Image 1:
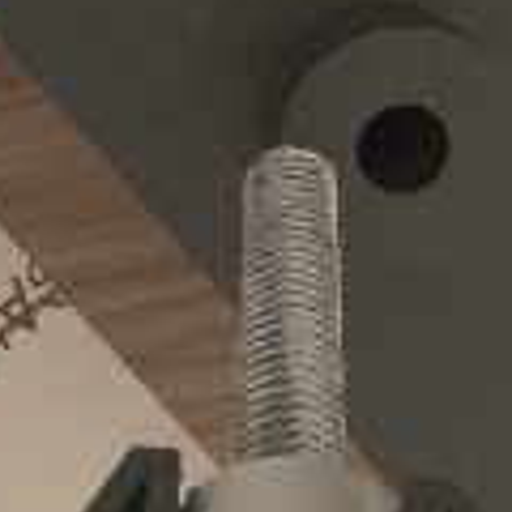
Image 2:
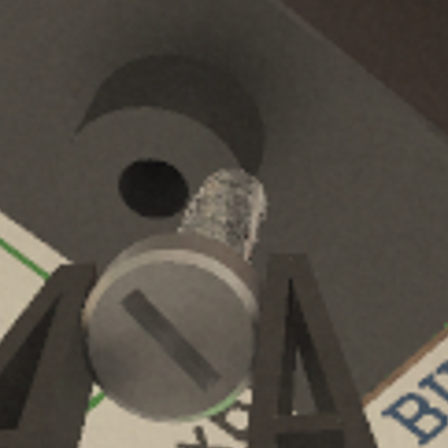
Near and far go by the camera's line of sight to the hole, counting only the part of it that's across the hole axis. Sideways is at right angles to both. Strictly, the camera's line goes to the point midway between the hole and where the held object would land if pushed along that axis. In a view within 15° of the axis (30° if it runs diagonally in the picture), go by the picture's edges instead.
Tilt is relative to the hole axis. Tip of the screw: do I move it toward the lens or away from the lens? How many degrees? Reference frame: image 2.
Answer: Toward the lens, 19°
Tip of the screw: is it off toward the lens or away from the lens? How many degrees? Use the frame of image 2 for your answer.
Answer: Away from the lens, 19°
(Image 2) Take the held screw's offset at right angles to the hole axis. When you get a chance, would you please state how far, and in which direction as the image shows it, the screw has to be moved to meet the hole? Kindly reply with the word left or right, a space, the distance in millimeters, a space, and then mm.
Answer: left 8.9 mm
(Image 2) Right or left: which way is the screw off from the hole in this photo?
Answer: It's off to the right.
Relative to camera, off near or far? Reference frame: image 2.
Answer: Near
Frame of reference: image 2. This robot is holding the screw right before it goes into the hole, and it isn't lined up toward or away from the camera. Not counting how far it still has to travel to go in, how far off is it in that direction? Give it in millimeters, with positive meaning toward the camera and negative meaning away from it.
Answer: +6.2 mm
